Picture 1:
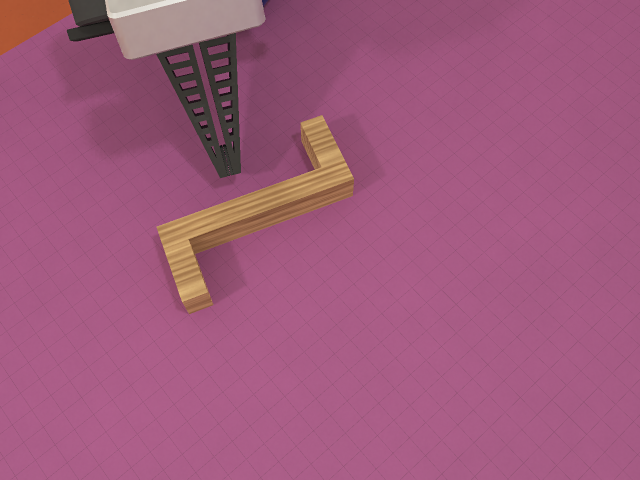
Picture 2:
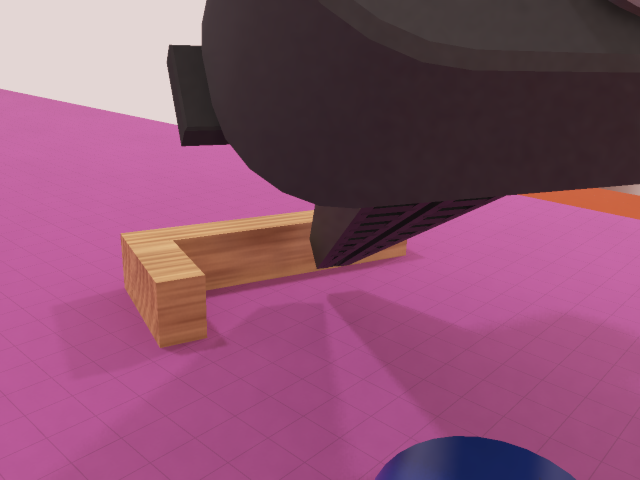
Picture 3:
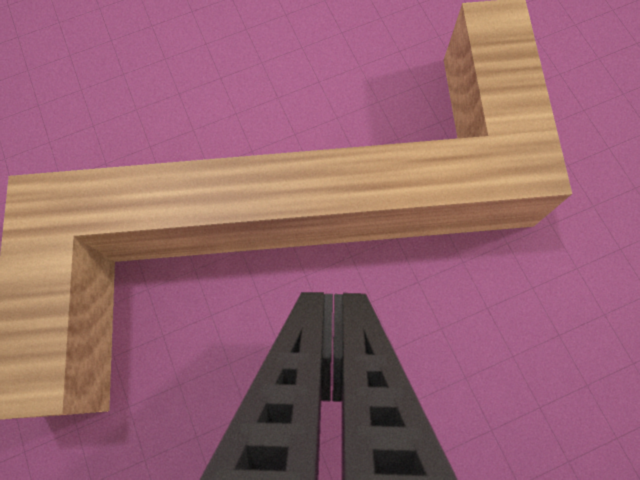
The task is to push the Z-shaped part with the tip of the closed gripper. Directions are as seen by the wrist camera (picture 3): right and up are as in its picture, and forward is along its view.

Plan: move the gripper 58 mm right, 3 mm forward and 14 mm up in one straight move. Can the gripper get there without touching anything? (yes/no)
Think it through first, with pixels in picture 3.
Path of the gripper's tip: [333, 315] to [611, 243]
Height above the table: 16 mm to 16 mm
Nothing is in the way.
Answer: yes
